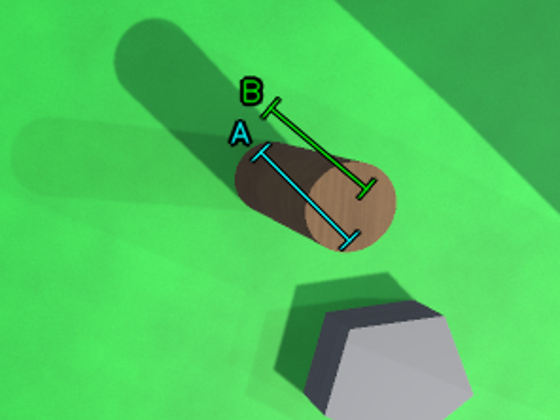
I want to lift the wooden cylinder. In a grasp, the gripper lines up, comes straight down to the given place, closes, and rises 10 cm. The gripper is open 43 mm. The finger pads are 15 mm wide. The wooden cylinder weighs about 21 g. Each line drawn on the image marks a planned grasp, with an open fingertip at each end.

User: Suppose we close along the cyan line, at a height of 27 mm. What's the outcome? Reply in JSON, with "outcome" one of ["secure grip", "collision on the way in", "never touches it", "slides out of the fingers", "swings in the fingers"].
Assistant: {"outcome": "secure grip"}
